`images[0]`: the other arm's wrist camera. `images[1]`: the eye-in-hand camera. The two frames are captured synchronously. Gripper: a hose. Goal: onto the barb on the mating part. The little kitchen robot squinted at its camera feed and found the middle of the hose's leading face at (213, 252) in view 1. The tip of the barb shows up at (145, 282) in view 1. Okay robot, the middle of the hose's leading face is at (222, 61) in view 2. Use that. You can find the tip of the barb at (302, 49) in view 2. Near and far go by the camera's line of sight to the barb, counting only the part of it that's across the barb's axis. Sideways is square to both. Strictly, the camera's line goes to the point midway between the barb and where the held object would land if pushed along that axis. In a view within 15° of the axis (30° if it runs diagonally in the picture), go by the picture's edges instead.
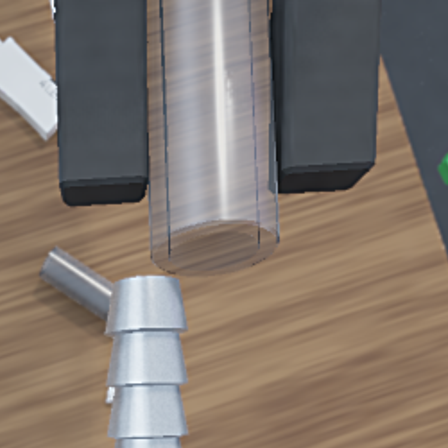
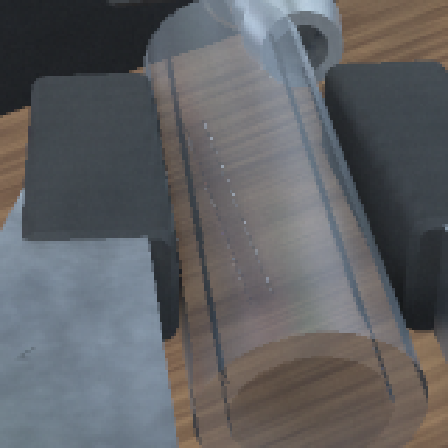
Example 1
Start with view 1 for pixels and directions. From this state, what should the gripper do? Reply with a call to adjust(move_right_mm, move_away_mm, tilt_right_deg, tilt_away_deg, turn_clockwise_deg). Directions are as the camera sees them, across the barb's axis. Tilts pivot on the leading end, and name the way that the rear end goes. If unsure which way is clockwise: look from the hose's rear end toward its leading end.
adjust(-7.2, -0.4, 2, -11, 0)
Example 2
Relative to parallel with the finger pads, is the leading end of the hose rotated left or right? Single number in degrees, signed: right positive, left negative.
0.9
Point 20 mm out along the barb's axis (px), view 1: (143, 82)
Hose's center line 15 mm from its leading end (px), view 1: (208, 115)
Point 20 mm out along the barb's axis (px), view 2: (357, 154)
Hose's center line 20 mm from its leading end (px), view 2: (262, 220)
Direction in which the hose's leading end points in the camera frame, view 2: [-0.03, -0.56, 0.83]
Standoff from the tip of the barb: 3 mm
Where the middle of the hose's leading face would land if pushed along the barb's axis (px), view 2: (218, 50)
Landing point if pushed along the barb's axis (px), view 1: (213, 278)
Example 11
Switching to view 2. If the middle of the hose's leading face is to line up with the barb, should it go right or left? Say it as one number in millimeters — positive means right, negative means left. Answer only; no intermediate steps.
7
